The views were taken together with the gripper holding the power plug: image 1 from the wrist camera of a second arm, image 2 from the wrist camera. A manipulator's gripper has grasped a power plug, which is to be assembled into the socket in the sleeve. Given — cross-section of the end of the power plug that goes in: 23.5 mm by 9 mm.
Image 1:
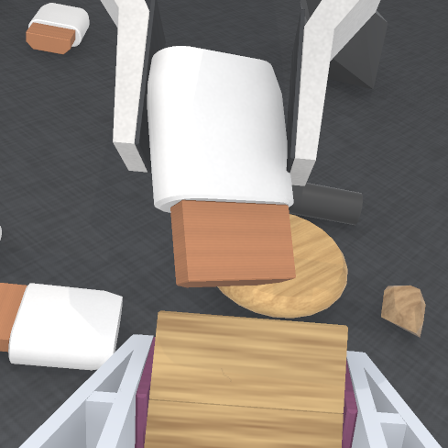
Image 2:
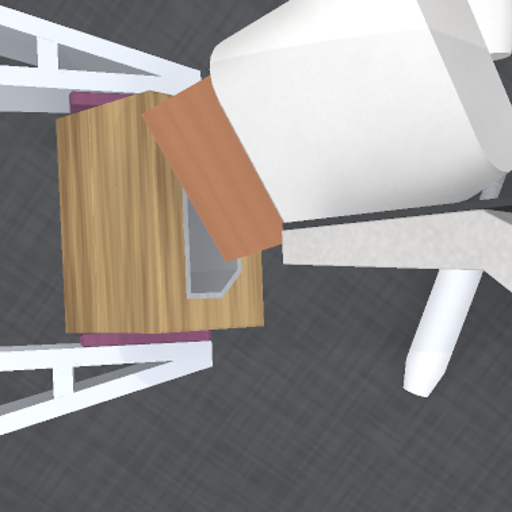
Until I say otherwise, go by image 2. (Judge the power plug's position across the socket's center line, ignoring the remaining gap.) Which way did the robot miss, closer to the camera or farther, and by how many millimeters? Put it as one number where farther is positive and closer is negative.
-6 mm

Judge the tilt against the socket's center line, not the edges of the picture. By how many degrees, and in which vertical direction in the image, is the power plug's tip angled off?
10° down

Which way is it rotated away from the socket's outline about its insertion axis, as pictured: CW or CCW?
CCW

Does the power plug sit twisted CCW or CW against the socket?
It sits twisted 28° CCW.

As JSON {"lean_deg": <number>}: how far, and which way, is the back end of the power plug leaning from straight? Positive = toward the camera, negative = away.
{"lean_deg": -3}

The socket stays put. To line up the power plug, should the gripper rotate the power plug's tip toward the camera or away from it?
Rotate the tip 3° away from the camera.

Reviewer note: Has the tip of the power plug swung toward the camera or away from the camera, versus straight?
The tip has swung 3° toward the camera.

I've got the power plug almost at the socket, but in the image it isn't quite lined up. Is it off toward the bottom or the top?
top

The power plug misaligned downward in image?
No

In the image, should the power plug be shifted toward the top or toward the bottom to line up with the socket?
Toward the bottom
